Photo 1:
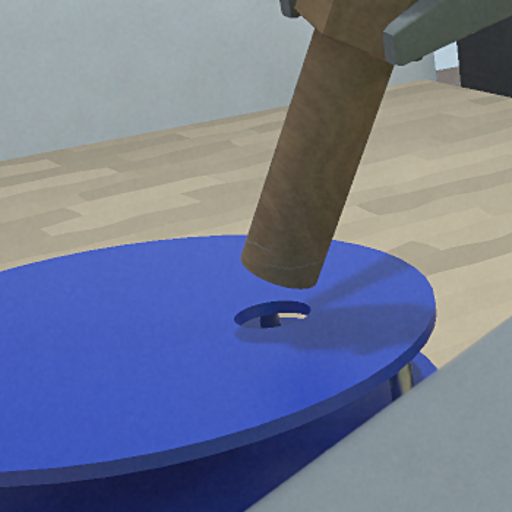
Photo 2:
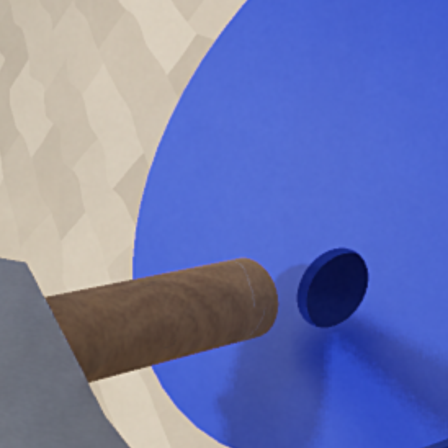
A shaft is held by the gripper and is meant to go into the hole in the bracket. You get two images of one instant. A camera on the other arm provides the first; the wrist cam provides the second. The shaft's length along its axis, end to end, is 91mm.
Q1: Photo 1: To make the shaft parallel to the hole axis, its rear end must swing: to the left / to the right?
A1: left
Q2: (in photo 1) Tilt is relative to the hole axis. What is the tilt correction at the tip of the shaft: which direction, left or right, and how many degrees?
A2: Right, 25°
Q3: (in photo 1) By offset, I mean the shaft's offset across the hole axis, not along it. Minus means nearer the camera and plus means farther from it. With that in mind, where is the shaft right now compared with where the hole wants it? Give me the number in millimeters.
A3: -9.6 mm
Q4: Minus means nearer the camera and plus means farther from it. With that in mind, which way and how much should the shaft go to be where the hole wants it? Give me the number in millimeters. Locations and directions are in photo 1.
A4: +9.6 mm
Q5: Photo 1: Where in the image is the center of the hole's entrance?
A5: [272, 314]
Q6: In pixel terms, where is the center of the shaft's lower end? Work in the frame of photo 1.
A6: [279, 269]
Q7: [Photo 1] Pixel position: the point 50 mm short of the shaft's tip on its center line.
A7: [358, 37]
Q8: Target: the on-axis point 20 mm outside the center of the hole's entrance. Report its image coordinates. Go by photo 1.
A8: [256, 224]
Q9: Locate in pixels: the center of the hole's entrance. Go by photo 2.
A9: [331, 287]
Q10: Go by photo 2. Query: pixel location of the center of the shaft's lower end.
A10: [246, 298]
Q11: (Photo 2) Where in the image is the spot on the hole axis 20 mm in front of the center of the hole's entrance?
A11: [258, 254]
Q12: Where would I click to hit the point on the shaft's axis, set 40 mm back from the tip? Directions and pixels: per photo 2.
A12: [76, 337]
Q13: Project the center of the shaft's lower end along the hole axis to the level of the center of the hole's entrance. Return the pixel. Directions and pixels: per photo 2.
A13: [291, 316]
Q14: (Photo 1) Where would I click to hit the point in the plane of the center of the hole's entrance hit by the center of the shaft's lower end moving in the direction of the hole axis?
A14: [289, 327]
